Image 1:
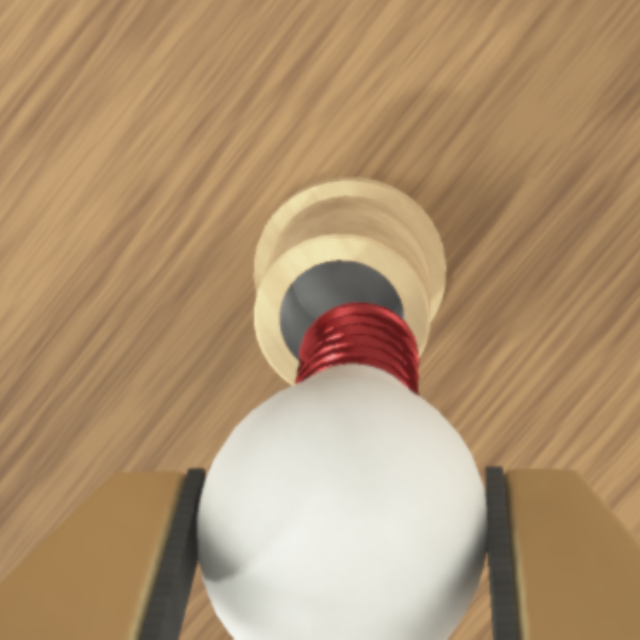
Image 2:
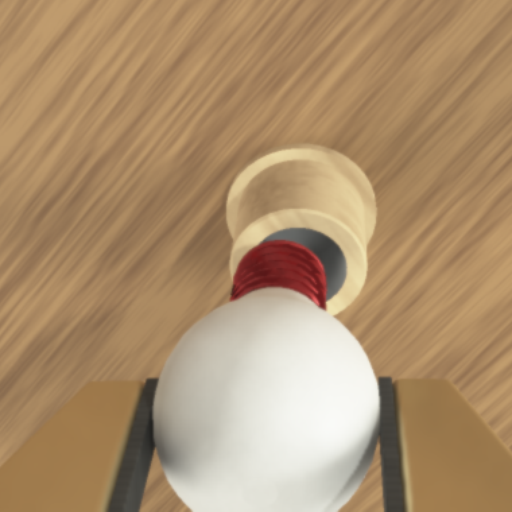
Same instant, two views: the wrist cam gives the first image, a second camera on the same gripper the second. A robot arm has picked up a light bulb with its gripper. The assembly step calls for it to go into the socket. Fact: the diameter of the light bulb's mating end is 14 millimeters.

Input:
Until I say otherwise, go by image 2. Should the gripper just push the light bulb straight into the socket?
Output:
No. Swing the light bulb's rear end 6° farther from the camera, pivoting on its leading end. Move the light bulb 2.6 mm right and 1.7 mm farther from the camera. Then slide it straight in.
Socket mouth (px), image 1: [341, 319]
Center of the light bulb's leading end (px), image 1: [360, 353]
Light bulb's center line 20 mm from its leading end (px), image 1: [350, 457]
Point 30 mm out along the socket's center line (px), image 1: [320, 444]
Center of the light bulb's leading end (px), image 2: [280, 279]
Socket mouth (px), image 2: [298, 268]
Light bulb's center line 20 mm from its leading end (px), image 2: [272, 360]
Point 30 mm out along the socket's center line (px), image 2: [290, 412]
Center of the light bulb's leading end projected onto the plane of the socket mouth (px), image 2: [282, 258]
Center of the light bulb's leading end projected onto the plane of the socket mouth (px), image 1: [362, 334]
